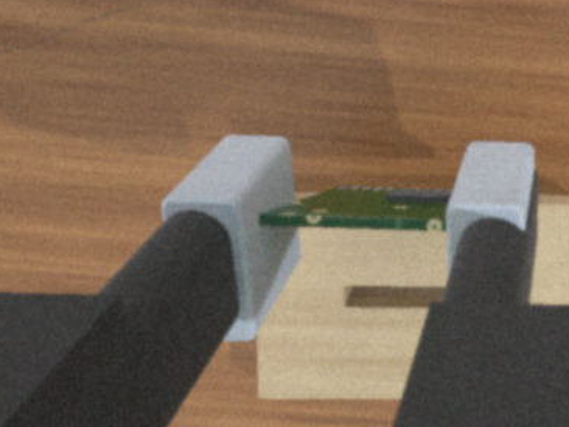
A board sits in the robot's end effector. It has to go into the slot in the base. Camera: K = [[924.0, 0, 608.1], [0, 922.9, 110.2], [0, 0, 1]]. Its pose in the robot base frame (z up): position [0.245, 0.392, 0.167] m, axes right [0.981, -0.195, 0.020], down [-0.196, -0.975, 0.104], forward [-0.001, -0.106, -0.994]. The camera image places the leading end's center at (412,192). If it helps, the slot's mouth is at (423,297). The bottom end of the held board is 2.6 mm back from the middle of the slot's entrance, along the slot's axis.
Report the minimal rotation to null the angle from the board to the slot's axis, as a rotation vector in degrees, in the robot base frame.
[5, 1, 0]
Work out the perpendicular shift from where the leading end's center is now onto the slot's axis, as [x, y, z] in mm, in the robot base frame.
[-2.8, -19.1, 0.0]
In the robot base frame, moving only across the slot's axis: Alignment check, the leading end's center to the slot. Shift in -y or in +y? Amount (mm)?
-y, 19.1 mm
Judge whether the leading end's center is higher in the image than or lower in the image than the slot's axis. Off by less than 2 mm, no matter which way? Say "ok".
higher
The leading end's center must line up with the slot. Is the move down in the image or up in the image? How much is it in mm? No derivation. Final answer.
down, 19.3 mm
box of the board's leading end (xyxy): [339, 186, 486, 199]
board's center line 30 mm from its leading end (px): (363,217)
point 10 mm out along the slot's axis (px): (412,315)
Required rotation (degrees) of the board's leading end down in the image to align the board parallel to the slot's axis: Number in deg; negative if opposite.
-5
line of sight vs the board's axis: 14°
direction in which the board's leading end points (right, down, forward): [0.02, -0.02, 1.00]
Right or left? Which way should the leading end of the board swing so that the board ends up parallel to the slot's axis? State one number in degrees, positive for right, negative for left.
-2
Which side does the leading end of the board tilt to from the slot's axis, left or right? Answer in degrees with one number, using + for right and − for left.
+2
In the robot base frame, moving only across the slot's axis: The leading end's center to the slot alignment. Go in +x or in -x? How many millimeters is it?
-x, 2.8 mm
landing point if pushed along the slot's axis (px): (415,190)
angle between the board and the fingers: 20°
